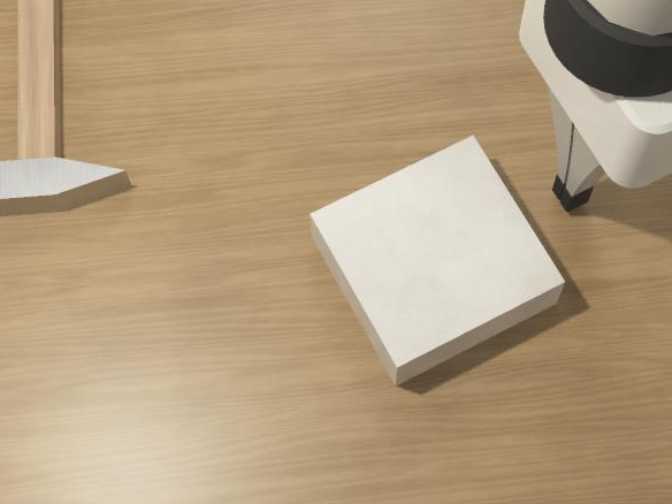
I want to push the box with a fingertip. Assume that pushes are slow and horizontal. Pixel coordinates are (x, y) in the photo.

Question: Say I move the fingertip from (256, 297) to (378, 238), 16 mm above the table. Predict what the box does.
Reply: It slides, and turns clockwise by about 15° (seen from above).

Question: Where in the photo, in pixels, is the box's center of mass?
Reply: (434, 259)

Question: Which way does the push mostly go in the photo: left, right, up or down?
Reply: right
